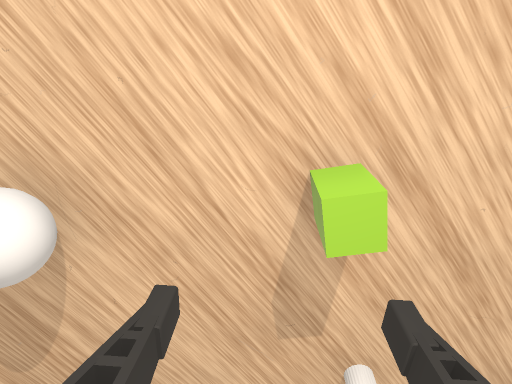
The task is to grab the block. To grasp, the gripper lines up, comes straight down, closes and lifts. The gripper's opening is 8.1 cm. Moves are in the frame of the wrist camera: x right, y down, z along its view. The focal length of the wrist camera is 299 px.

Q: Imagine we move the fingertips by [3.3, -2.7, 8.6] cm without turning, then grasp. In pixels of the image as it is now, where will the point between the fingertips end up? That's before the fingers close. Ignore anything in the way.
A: [318, 219]

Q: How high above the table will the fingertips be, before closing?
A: 1.5 cm

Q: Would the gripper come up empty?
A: No

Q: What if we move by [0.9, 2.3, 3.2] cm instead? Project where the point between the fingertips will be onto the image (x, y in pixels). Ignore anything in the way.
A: [292, 329]

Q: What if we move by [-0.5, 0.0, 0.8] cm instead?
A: [267, 300]

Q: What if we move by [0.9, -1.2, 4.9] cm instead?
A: [289, 252]

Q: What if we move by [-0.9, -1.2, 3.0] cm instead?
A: [257, 259]
